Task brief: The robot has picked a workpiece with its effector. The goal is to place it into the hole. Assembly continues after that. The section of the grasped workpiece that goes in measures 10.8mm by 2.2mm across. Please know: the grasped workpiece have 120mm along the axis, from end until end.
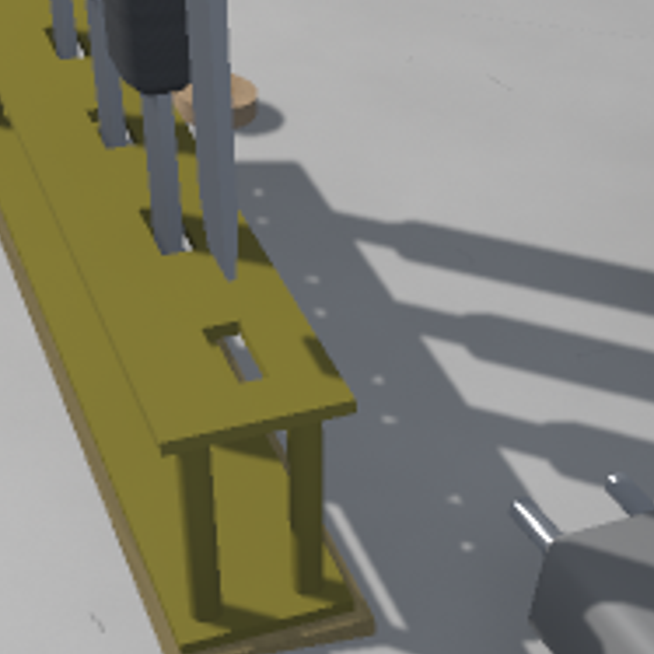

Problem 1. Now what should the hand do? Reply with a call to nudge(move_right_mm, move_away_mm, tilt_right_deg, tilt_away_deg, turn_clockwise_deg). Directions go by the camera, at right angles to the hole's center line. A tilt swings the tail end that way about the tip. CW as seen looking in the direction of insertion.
nudge(1.1, -4.0, 0, 0, 0)
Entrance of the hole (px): (234, 352)
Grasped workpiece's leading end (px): (221, 263)
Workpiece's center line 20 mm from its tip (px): (213, 127)
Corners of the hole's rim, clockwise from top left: (200, 328), (238, 320), (270, 376), (230, 385)
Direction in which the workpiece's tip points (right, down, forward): [-0.01, 0.73, 0.68]
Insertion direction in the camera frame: [-0.01, 0.73, 0.68]
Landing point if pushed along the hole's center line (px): (226, 336)
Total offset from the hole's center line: 4.1 mm
